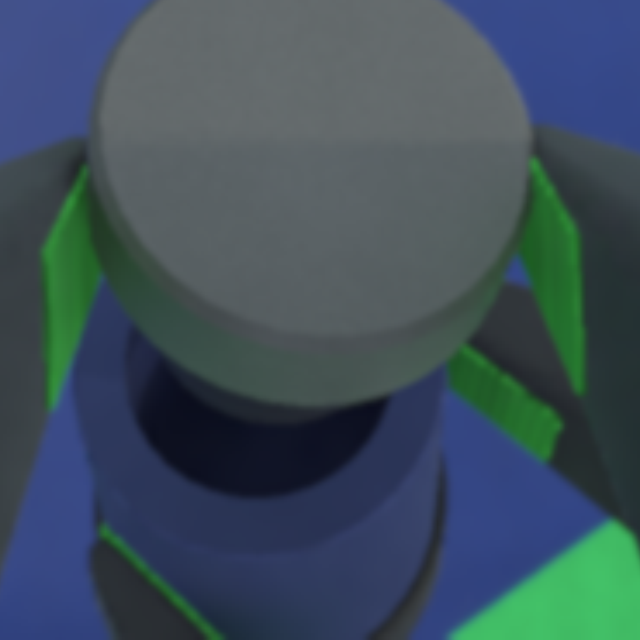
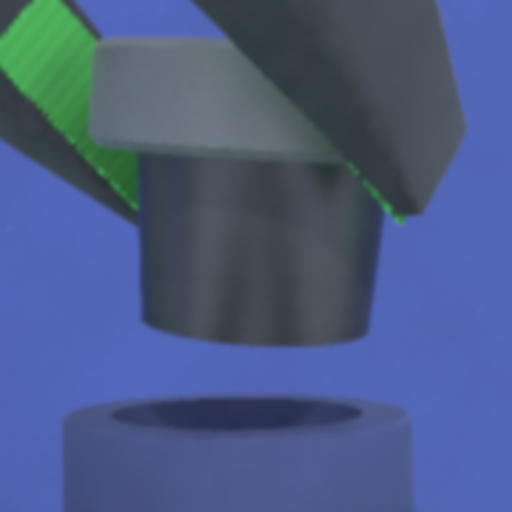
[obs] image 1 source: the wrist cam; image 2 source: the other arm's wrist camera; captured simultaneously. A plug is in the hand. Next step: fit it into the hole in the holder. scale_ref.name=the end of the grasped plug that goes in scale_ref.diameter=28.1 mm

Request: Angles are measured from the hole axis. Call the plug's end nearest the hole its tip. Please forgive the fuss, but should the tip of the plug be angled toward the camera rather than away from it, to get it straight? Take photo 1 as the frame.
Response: Yes

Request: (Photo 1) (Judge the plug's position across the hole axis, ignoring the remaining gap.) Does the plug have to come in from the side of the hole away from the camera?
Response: Yes

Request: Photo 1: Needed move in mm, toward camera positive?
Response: 1.4 mm

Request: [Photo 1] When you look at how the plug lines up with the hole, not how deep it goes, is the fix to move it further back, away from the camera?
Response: No

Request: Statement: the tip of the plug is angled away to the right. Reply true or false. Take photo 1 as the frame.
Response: false

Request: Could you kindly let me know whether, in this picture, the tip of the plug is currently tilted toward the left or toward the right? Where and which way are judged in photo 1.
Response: The tip is tilted toward the left.

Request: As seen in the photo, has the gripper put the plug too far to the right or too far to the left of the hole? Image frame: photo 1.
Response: It has put it too far to the right.

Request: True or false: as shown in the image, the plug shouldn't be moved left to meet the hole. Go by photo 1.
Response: False
